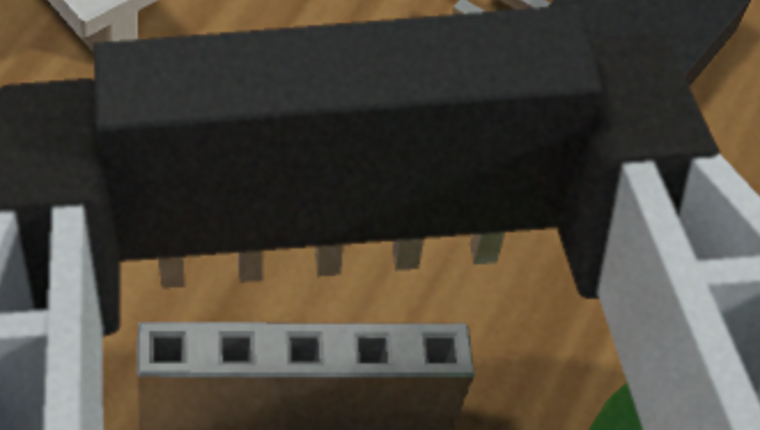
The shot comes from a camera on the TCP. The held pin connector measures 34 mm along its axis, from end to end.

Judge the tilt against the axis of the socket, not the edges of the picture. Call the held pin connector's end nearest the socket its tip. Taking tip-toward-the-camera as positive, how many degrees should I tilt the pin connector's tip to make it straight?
4 degrees
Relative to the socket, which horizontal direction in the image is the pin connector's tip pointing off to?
Right
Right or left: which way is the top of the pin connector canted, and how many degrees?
Left, 3 degrees
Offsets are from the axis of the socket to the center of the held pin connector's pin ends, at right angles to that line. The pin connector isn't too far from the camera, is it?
No, it isn't.
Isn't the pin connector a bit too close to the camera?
Yes
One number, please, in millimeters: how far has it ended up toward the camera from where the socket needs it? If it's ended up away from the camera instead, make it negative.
+2.4 mm
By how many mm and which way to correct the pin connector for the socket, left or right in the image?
0.8 mm left
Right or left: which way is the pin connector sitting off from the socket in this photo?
right
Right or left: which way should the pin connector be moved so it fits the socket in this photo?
left
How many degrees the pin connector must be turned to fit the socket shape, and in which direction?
3° clockwise
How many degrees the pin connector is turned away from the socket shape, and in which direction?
3° counterclockwise
